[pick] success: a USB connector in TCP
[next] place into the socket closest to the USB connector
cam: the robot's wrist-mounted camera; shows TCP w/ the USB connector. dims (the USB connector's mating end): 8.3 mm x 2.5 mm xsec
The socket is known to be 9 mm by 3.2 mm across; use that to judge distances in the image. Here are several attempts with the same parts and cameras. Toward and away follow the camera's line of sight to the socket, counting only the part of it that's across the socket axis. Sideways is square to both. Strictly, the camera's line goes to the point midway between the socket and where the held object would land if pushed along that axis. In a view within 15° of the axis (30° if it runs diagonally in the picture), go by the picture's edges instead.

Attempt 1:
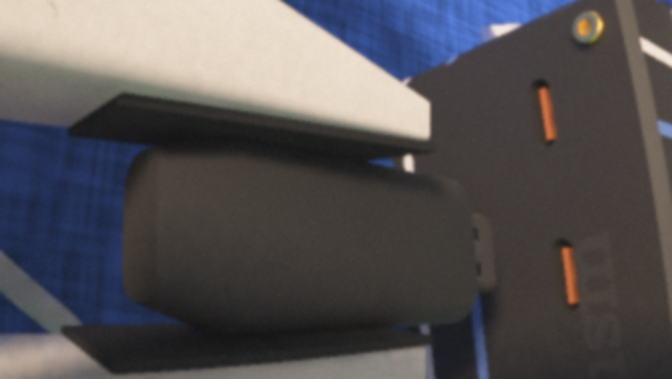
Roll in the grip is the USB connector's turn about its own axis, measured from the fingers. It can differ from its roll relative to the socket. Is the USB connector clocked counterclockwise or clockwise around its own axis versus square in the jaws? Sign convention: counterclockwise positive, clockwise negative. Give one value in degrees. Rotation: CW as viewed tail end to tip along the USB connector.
+8

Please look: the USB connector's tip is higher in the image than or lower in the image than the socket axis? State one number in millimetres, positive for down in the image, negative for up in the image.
-2.7
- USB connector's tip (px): [485, 254]
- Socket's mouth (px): [564, 275]
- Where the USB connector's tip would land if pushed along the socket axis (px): [545, 253]

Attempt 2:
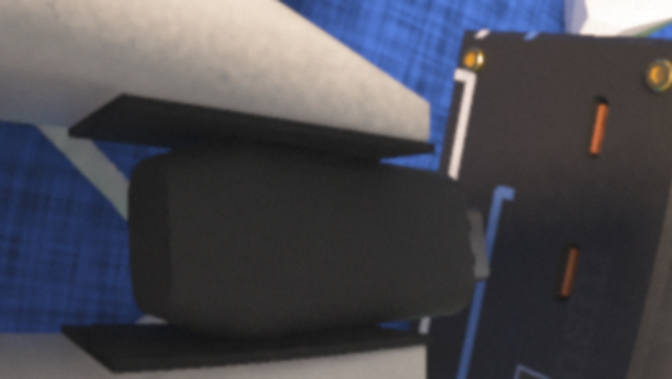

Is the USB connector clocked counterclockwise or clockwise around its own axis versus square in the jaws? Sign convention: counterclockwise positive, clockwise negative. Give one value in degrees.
+10

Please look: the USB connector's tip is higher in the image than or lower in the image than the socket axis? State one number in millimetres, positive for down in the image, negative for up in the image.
-3.6
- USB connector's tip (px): [476, 244]
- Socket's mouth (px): [565, 272]
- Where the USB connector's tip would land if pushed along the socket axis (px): [585, 245]

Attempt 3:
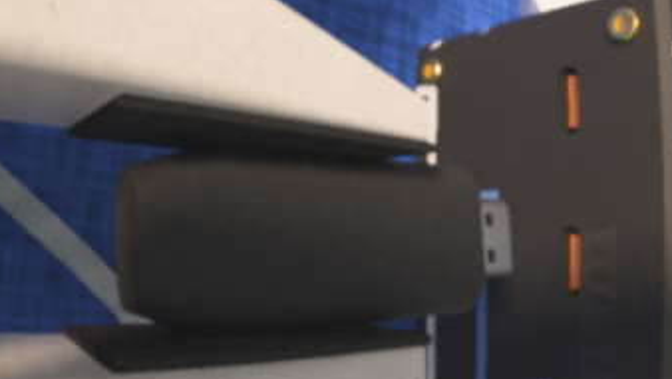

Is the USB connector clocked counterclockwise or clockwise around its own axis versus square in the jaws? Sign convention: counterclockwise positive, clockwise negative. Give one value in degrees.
+5

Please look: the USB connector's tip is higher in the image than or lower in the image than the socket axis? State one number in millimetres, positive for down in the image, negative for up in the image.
-2.9
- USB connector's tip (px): [502, 238]
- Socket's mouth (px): [569, 262]
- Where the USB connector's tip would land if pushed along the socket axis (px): [576, 238]

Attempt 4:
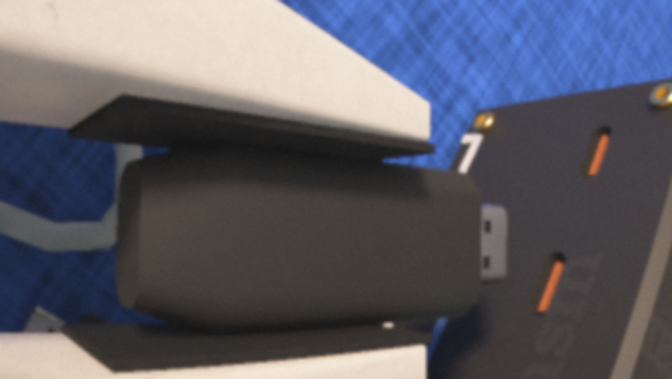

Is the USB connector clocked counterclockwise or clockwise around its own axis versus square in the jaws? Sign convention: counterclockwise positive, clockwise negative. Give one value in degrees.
0

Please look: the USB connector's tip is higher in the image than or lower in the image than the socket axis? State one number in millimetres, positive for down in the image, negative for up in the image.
+0.5
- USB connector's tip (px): [498, 244]
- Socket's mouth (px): [546, 283]
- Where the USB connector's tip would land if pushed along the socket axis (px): [555, 297]

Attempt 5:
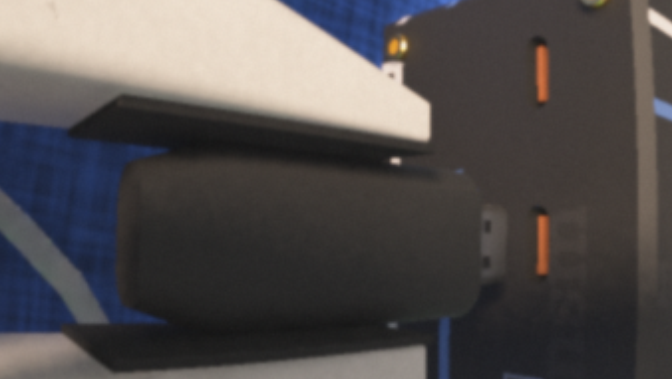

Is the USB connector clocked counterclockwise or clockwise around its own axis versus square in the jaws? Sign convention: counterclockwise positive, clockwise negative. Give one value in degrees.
0

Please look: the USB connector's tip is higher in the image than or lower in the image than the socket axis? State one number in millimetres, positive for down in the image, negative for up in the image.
0.0
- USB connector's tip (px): [498, 244]
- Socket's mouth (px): [537, 244]
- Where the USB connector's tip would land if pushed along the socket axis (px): [537, 244]

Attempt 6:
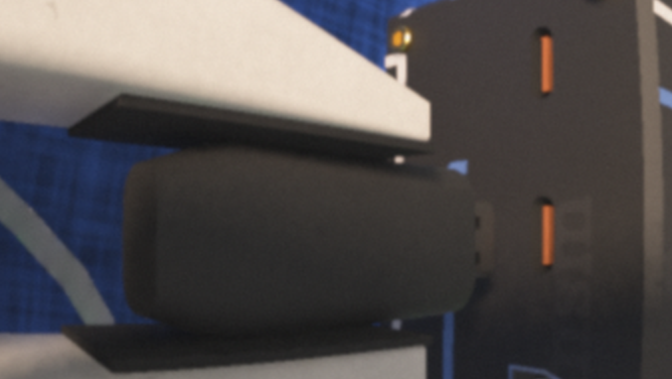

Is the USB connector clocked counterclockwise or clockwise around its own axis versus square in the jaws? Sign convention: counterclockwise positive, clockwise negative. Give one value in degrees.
0

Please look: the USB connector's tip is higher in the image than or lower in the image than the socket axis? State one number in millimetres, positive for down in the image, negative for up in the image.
+0.7
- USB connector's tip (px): [485, 239]
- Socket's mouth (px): [542, 235]
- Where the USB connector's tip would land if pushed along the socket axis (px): [525, 240]

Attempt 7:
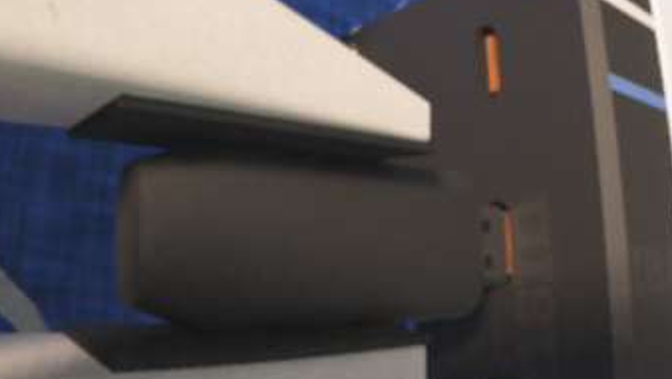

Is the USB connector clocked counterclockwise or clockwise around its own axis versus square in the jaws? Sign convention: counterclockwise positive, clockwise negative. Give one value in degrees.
+6

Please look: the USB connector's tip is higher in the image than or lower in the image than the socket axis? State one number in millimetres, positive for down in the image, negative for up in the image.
+0.3
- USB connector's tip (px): [499, 245]
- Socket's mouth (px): [498, 242]
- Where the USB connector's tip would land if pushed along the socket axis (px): [499, 245]
